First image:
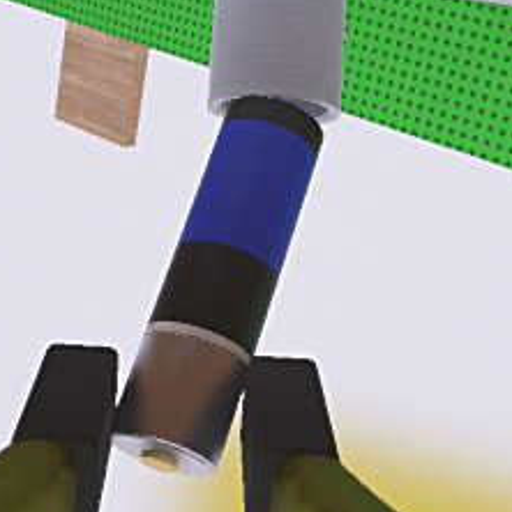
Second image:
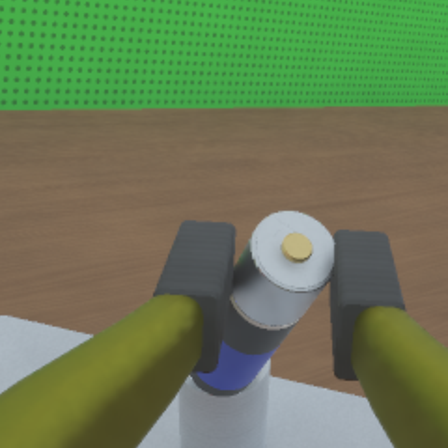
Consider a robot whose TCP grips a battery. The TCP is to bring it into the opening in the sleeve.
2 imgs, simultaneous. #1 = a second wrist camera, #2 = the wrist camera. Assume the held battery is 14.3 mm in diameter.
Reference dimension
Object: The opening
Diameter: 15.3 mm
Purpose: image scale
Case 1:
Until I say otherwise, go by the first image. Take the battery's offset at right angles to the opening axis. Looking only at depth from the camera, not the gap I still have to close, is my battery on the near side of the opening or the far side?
It's on the near side.

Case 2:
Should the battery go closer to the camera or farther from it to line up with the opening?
Farther

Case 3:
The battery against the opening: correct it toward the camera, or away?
away

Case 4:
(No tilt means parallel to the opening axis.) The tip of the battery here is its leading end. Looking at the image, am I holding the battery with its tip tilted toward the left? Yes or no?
No

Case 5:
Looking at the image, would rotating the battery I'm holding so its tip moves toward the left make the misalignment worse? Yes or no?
No

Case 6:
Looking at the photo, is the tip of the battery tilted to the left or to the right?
To the right.

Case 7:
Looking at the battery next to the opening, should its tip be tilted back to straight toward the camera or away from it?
Its tip should be tilted back toward the camera.

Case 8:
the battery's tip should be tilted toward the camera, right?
yes

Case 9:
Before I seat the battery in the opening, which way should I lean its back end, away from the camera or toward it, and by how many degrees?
Away from the camera, by 17.0 degrees.
